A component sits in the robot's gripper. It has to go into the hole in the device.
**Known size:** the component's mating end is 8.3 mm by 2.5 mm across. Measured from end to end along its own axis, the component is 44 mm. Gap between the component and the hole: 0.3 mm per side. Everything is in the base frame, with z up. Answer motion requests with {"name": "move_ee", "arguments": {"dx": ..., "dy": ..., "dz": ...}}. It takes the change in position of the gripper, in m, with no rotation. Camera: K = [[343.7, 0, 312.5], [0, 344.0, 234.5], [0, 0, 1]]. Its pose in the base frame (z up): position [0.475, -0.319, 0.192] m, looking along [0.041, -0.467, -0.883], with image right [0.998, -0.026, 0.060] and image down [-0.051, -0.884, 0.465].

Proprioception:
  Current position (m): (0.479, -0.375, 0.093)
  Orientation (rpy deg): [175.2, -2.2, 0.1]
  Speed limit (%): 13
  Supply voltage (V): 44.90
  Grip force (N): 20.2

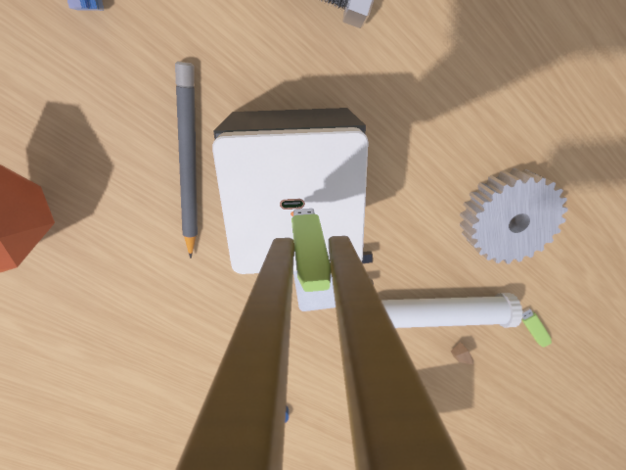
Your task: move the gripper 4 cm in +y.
{"name": "move_ee", "arguments": {"dx": 0.000, "dy": 0.040, "dz": 0.000}}
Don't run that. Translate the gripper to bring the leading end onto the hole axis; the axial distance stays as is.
{"name": "move_ee", "arguments": {"dx": -0.004, "dy": 0.000, "dz": 0.000}}
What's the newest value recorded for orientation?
[175.2, -2.2, 0.1]
